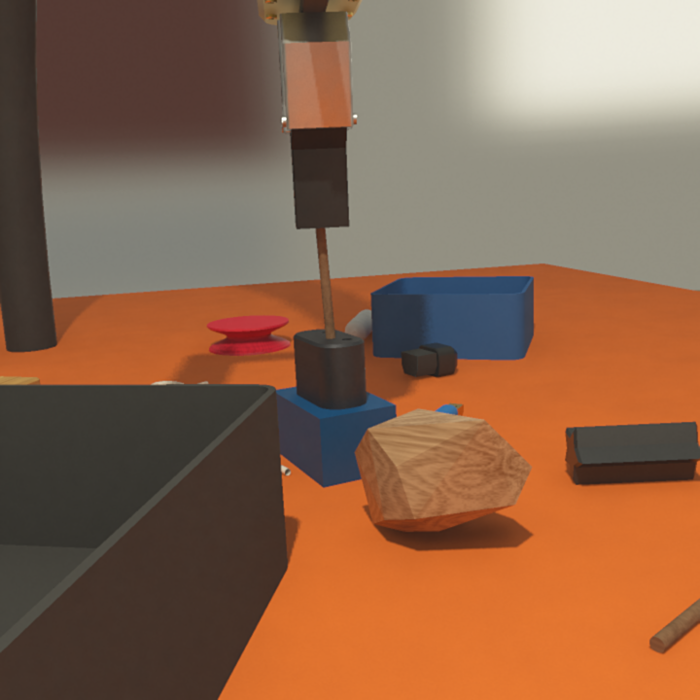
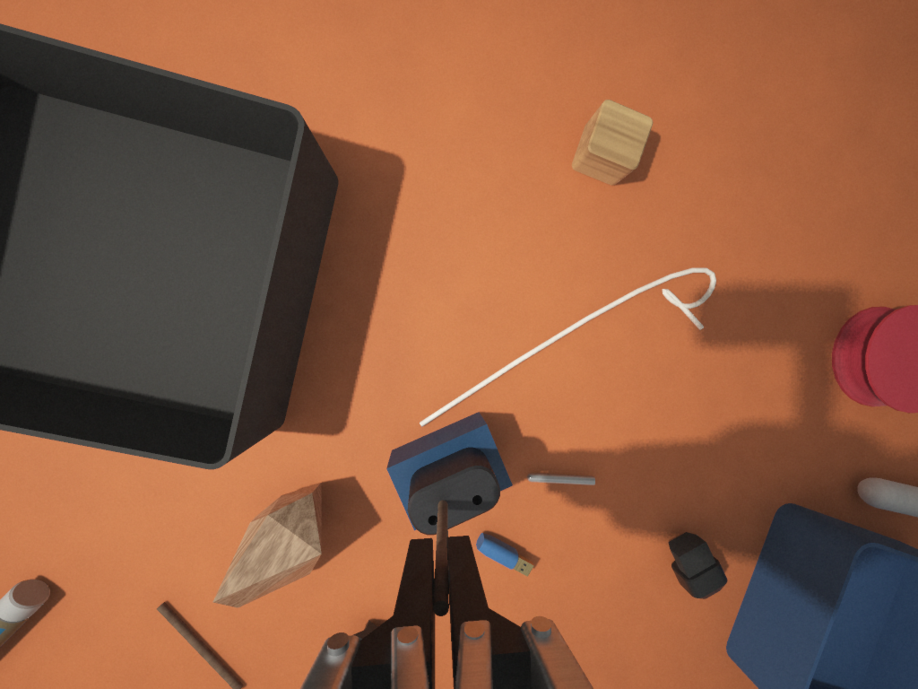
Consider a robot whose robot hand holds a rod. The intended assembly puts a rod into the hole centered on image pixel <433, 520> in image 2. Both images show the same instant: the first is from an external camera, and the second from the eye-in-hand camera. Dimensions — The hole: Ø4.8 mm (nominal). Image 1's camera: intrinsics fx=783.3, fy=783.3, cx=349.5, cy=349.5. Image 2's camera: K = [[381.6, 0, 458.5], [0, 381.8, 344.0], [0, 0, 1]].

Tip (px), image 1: (330, 337)
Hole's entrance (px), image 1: (346, 339)
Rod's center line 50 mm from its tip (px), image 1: (320, 230)
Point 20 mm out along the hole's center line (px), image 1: (344, 296)
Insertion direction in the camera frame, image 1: [0.05, 0.98, 0.20]
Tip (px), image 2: (442, 505)
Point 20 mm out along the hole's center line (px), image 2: (434, 543)
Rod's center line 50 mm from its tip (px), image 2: (441, 565)
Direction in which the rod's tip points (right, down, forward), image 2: [-0.03, 0.00, 1.00]
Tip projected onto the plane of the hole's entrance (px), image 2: (442, 504)
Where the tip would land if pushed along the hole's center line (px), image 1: (330, 338)
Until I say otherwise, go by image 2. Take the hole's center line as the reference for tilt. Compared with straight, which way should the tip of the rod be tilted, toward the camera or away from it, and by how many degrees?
Toward the camera, 3°
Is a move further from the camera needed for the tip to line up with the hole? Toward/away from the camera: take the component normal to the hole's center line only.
Yes
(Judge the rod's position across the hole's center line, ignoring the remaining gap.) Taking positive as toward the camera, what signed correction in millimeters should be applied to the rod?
-7.0 mm
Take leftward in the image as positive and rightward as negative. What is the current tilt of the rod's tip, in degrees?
-3°
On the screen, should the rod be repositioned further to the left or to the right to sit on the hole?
It should be repositioned further to the left.
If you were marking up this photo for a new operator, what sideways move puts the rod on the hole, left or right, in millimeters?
Left, 5.0 mm
